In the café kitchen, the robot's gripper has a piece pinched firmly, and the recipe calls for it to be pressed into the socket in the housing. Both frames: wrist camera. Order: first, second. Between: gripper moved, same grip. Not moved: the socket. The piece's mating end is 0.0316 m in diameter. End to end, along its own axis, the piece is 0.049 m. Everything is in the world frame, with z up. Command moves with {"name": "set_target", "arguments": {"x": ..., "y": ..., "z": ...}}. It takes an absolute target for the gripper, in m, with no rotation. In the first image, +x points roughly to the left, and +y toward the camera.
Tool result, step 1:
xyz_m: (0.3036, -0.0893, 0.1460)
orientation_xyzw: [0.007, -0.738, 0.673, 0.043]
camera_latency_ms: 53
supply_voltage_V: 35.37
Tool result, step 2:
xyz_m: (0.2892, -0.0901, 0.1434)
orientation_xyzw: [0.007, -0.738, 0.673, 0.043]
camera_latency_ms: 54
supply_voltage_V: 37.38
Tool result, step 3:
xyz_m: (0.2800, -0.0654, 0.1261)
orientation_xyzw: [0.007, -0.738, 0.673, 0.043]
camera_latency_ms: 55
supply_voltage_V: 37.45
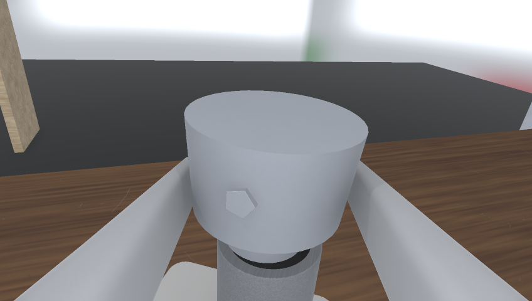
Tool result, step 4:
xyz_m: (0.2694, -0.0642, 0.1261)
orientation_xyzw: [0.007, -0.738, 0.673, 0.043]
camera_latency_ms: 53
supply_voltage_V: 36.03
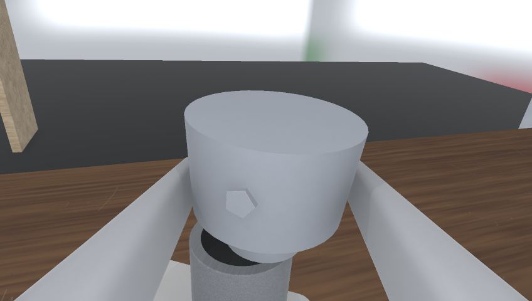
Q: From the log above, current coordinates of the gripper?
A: (0.2694, -0.0642, 0.1261)
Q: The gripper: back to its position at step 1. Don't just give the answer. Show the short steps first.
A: Now at (0.2694, -0.0642, 0.1261)
Move by (0.0342, -0.0251, 0.0199)
x: 0.2694 + 0.0342 = 0.3036
y: -0.0642 - 0.0251 = -0.0893
z: 0.1261 + 0.0199 = 0.1460
Answer: {"name": "set_target", "arguments": {"x": 0.3036, "y": -0.0893, "z": 0.1460}}
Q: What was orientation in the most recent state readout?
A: [0.007, -0.738, 0.673, 0.043]
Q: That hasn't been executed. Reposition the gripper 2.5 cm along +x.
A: {"name": "set_target", "arguments": {"x": 0.2944, "y": -0.0642, "z": 0.1261}}
